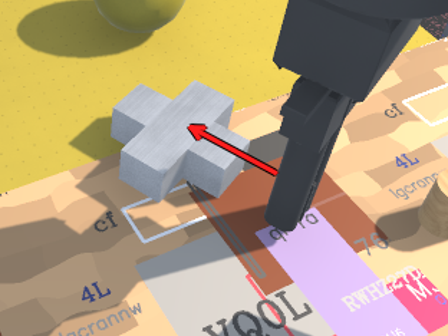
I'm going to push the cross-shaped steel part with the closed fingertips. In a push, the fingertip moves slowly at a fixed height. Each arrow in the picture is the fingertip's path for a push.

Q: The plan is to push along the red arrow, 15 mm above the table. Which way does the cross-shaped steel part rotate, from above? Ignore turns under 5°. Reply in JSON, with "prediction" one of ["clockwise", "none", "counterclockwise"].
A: {"prediction": "counterclockwise"}
